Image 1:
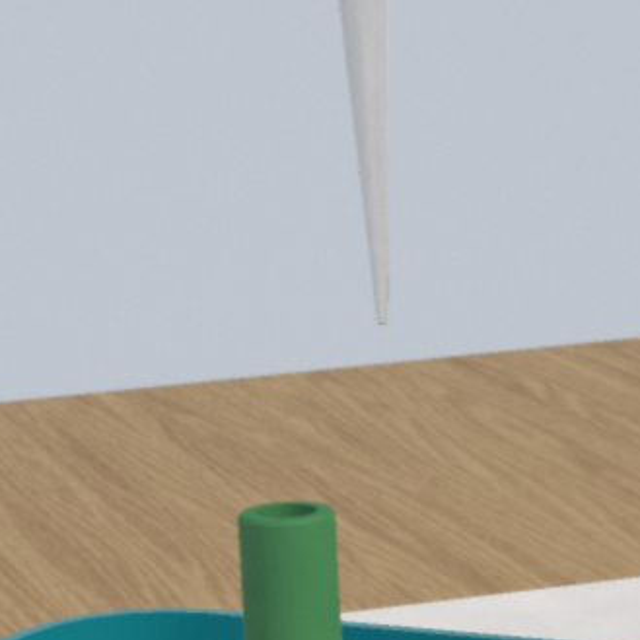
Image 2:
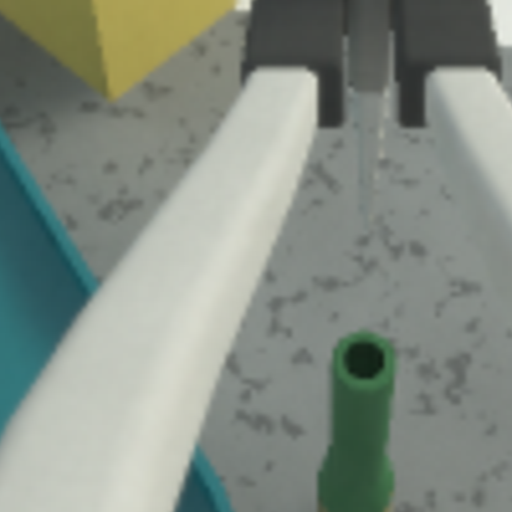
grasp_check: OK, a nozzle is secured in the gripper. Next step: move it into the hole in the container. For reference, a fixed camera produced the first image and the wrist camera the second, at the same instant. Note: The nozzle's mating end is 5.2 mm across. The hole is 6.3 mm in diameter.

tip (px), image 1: [382, 323]
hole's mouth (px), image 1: [286, 510]
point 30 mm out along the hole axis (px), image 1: [270, 209]
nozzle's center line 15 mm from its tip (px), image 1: [373, 172]
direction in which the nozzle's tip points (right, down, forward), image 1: [0.07, 0.98, 0.18]
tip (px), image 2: [367, 229]
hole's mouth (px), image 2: [364, 359]
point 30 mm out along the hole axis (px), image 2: [371, 255]
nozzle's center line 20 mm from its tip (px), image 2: [368, 150]
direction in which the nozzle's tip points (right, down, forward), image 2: [0.00, 0.69, 0.72]
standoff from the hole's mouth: 17.4 mm
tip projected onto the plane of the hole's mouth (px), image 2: [363, 289]
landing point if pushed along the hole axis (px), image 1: [390, 494]
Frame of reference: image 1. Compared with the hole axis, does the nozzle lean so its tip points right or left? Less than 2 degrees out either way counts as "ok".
ok
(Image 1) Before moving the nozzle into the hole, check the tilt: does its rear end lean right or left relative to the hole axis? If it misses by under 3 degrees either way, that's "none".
none
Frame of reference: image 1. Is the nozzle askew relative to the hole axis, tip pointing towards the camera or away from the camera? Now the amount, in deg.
1 degree towards
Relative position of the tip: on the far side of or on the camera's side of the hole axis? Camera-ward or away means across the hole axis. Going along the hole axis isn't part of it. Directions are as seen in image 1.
far side
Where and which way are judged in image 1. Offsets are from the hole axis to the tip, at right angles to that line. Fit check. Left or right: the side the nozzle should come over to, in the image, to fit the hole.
Left
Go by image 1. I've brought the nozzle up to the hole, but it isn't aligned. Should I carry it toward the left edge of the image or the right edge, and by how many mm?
The left edge, 10.4 mm
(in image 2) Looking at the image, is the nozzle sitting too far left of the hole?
Yes
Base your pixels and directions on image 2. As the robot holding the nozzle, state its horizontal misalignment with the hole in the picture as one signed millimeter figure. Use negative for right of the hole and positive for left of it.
+0.8 mm
